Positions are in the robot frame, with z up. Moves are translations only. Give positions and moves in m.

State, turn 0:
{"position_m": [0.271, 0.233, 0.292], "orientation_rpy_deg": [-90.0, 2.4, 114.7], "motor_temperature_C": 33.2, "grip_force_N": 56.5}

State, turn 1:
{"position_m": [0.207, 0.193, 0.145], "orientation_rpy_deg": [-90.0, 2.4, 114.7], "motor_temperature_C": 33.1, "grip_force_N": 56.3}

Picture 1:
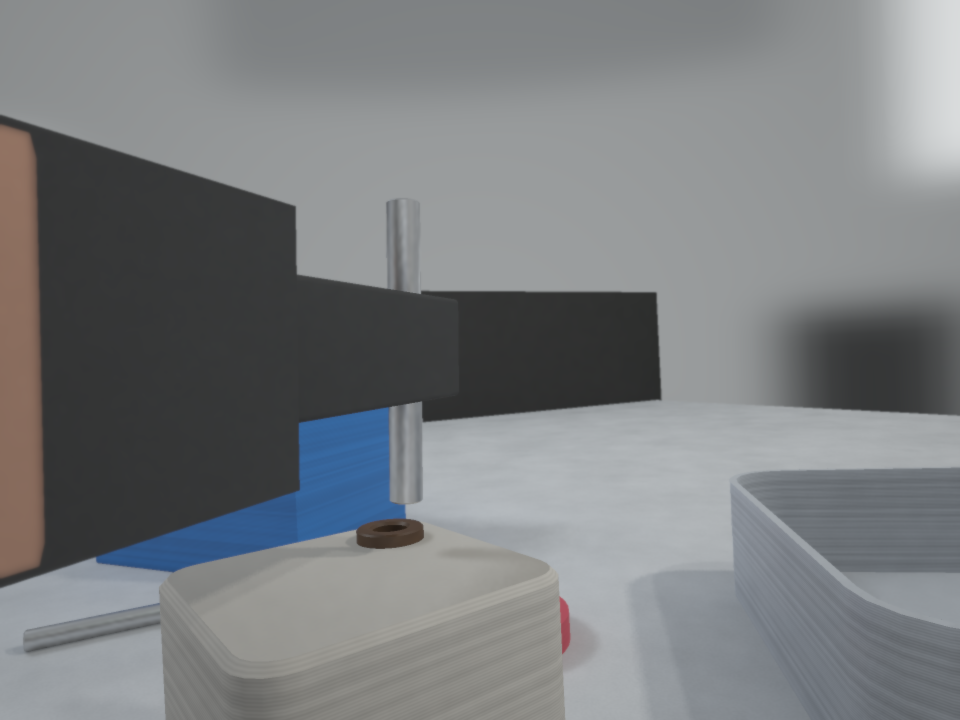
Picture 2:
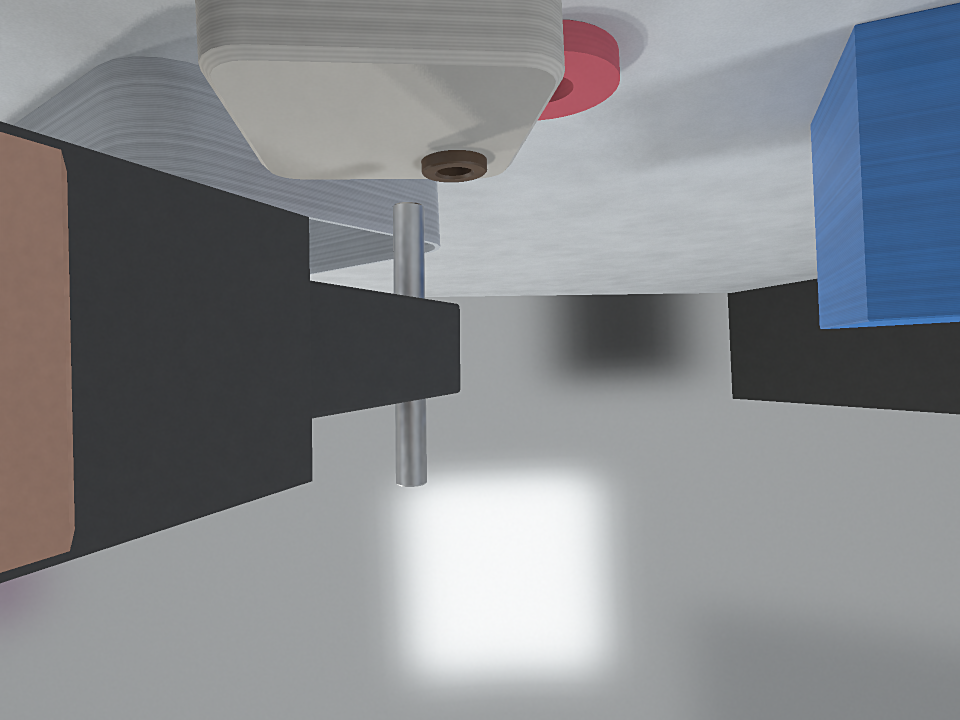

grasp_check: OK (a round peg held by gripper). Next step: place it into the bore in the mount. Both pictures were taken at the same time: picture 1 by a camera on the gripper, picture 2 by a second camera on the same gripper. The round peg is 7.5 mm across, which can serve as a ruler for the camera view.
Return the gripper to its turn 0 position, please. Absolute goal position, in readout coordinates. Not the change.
[0.271, 0.233, 0.292]
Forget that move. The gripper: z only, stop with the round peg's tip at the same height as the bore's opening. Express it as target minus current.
[0.000, 0.000, -0.008]
